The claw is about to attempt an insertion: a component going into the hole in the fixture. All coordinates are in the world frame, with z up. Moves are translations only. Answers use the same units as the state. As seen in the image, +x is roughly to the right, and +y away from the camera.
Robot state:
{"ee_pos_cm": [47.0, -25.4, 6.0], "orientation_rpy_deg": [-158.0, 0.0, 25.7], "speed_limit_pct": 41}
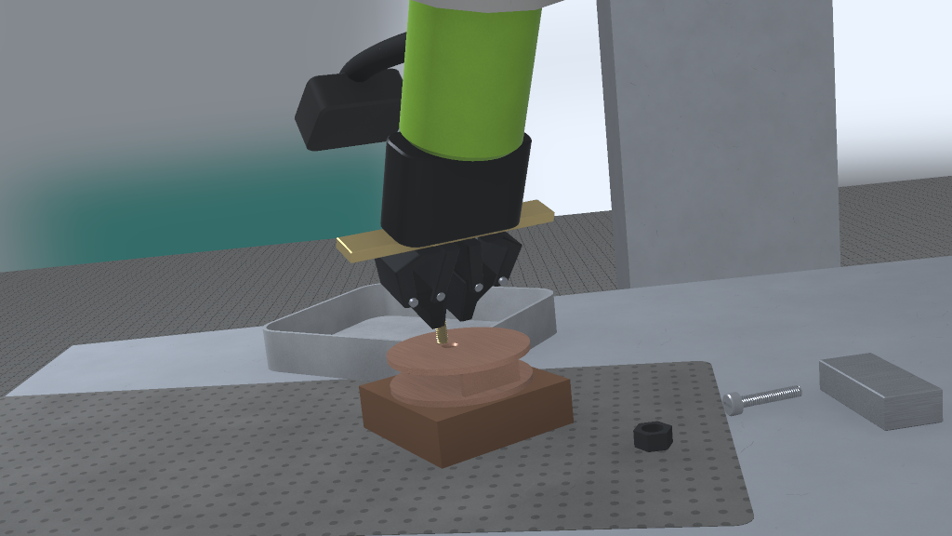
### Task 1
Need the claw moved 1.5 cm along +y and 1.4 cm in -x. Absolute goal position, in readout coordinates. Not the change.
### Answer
[45.6, -23.9, 6.0]
